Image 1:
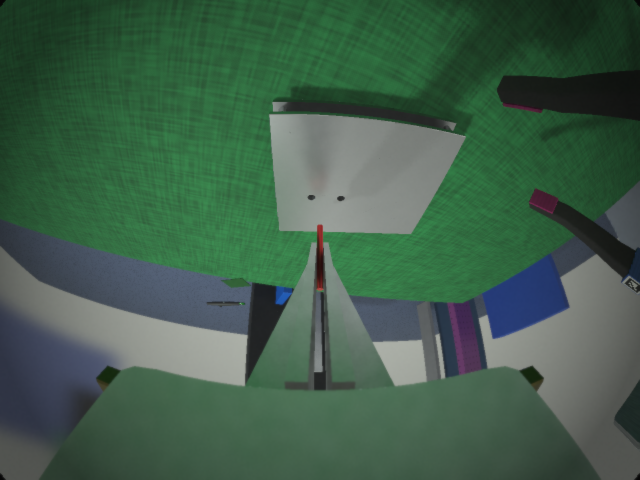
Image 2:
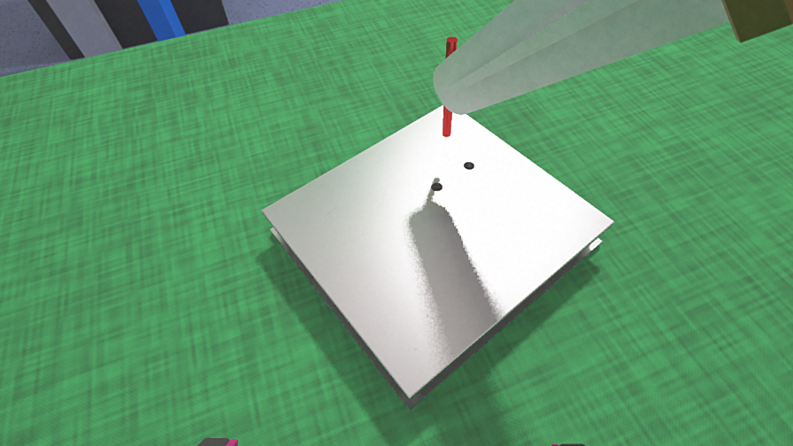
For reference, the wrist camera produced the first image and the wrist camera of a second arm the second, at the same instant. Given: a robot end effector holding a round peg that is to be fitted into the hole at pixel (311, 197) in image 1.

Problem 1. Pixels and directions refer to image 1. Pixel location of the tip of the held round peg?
(319, 225)
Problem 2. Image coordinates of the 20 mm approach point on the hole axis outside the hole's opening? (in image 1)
(311, 221)
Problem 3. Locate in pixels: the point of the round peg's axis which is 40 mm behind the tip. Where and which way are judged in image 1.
(319, 282)
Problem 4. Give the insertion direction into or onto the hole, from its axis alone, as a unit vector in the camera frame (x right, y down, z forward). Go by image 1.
[-0.02, -0.84, 0.54]
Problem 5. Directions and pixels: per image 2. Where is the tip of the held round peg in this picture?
(446, 134)
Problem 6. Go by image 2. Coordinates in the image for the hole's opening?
(469, 165)
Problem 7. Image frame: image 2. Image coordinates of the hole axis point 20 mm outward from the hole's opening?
(473, 133)
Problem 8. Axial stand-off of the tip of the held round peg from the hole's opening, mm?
16.0 mm
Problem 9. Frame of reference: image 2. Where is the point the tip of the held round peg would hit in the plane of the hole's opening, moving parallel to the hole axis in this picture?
(444, 159)
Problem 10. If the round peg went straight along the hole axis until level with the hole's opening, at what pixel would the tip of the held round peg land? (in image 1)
(319, 207)
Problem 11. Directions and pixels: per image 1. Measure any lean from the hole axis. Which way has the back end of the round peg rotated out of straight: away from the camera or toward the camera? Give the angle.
Away from the camera, 3°
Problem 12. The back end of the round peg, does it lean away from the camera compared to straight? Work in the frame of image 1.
Yes
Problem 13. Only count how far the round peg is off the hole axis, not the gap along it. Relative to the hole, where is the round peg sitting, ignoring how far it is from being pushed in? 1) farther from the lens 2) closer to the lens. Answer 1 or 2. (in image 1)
1
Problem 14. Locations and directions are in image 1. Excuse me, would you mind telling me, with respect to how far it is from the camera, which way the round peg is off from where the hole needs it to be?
Too far from the camera
